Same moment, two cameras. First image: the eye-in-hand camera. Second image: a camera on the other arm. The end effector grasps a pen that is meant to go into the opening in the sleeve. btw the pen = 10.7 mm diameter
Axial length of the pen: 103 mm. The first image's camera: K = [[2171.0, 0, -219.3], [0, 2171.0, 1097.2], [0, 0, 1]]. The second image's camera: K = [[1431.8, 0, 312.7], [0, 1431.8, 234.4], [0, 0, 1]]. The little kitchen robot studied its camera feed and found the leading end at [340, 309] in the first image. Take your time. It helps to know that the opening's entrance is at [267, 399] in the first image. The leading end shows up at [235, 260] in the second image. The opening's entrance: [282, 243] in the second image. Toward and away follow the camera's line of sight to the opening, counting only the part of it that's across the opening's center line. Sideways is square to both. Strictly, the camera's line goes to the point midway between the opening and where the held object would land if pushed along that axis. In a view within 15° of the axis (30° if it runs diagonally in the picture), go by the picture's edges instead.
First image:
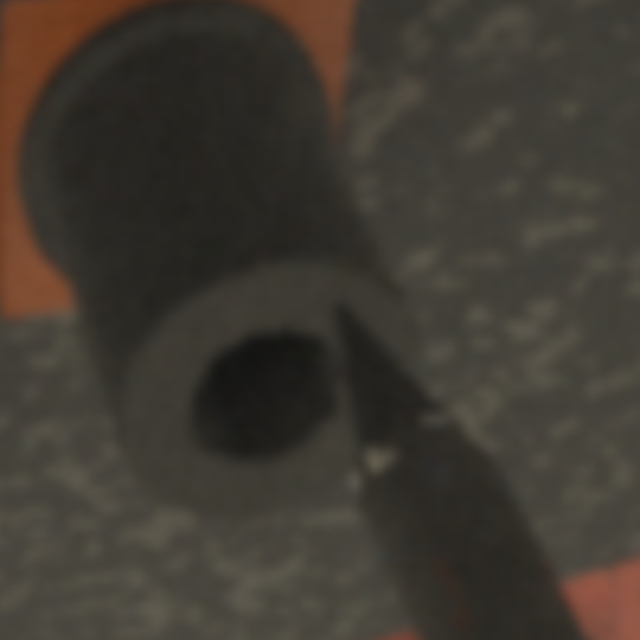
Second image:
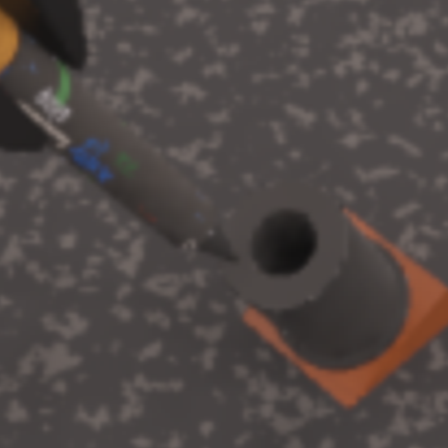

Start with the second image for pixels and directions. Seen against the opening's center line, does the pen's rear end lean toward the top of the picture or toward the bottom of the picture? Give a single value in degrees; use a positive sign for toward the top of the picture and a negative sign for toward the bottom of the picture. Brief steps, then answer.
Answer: Leading end at [235, 260]
50 mm back along its center line: [122, 164]
If it were straight, that would be at [128, 165]
The difference has a component of 2.1 px toward the top of the picture
At about 5.6 px/mm, that's 2.1 / 5.6 = 0.4 mm
Its rear end leans asin(0.4 / 50) = 0° that way
=> 0
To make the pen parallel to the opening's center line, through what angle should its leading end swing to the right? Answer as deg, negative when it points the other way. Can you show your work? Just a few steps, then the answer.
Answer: Leading end at [235, 260]
50 mm back along its center line: [122, 164]
If it were straight, that would be at [128, 165]
The difference has a component of 6.2 px to the left
At about 5.6 px/mm, that's 6.2 / 5.6 = 1.1 mm
Its rear end leans asin(1.1 / 50) = 1° that way, so its leading end points to the right
=> -1
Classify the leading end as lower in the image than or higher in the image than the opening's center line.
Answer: Lower
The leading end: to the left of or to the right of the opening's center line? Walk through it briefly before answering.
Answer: Leading end at [235, 260], opening at [282, 243]
Gap along the axis ≈ 0.1 mm
Pushed straight in, it lands at [236, 260]
Its miss has a component of 46.2 px to the left
Scale that way ≈ 4.85 px/mm
Offset = 46.2 / 4.85 = 9.5 mm
=> Left
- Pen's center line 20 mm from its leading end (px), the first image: [410, 453]
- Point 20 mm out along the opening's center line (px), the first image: [324, 546]
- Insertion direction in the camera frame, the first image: [-0.10, -0.80, 0.59]
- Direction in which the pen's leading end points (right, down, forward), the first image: [-0.12, -0.79, 0.60]
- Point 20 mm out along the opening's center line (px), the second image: [246, 207]
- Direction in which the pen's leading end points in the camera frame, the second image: [0.33, 0.33, 0.88]
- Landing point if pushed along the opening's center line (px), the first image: [339, 308]
